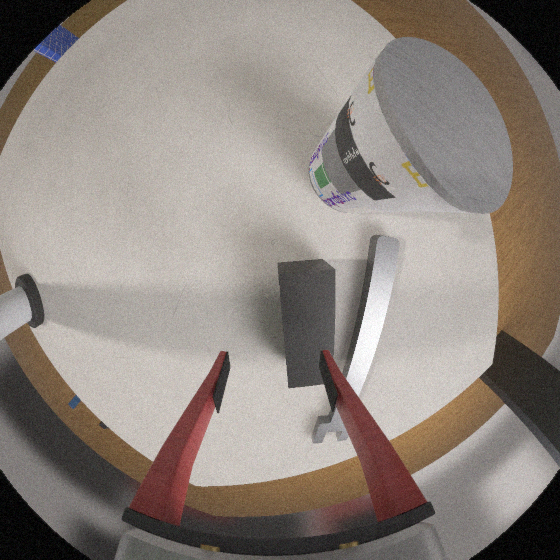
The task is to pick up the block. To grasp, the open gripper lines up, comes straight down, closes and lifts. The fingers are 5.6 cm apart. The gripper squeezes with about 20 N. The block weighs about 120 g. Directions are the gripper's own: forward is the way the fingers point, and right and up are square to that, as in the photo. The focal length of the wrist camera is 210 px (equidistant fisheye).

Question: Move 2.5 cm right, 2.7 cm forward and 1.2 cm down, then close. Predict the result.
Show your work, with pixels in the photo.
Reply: Open fingertips: (270, 350) and (342, 347)
Their height above the table: 3.4 cm
Way in: clear.
The fingers overlap it by 0.3 cm from their tips.
Width at the pads: 3.7 cm
Once gripped, the pads press on it head-on.
Weight: about 120 g
Center of mass: (306, 326), 1.2 cm horizontally from the middle of where it's gripped
The pads can hold that.
Answer: It's held firmly, and lifts cleanly.

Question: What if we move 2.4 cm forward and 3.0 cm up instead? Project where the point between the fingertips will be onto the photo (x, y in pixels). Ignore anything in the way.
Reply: (273, 300)

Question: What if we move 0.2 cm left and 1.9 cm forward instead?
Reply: (271, 343)

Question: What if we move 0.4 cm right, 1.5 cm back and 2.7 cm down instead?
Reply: (281, 406)

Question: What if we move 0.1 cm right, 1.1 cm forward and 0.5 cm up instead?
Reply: (275, 344)
